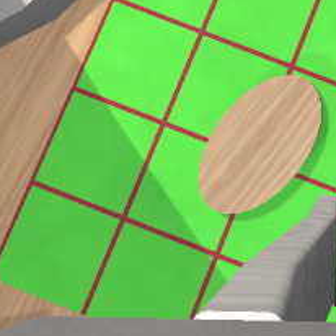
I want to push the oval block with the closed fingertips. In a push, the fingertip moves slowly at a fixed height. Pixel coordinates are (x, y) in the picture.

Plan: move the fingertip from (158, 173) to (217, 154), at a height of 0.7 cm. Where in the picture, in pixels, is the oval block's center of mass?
(262, 142)

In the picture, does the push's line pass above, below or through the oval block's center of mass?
Through it

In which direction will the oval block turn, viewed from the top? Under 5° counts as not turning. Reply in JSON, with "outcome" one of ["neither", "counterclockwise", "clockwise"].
{"outcome": "neither"}
